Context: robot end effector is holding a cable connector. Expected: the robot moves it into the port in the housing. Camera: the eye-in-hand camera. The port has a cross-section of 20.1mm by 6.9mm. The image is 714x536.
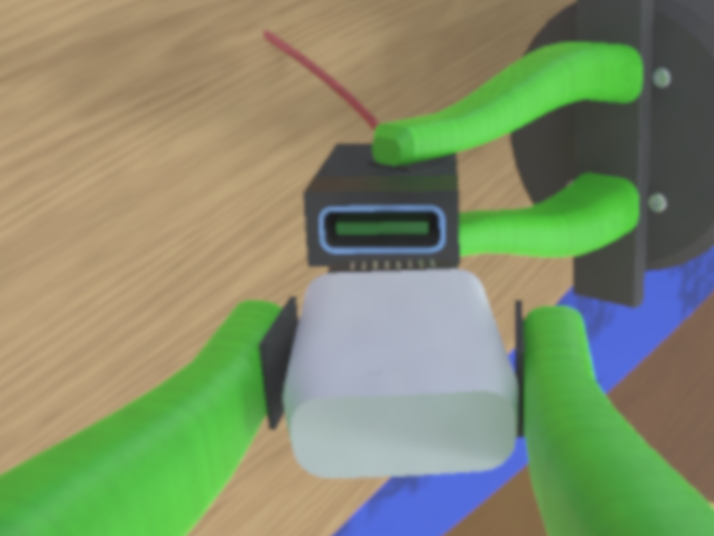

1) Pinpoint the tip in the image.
[393, 280]
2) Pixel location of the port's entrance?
[381, 229]
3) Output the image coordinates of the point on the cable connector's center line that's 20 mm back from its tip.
[396, 332]
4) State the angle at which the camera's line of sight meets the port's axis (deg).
17
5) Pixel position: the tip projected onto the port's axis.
[372, 265]
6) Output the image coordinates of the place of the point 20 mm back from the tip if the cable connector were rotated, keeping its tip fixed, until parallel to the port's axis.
[384, 334]
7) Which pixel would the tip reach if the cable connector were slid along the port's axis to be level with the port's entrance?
[399, 243]
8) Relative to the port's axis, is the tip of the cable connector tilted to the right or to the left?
left
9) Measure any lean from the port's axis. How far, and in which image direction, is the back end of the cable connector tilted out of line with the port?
4° to the right
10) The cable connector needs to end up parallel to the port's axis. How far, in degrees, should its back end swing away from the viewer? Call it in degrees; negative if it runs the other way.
2
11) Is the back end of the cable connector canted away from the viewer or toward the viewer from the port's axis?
toward
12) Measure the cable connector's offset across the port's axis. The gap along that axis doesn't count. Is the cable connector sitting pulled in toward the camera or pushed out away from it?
Pushed out away from the camera, 1.7 mm.
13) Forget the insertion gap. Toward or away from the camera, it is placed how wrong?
Too far away from the camera
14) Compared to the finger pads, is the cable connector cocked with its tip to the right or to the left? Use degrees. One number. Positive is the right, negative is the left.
-9
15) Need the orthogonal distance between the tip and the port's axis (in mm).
3.8
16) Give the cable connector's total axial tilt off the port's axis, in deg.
5
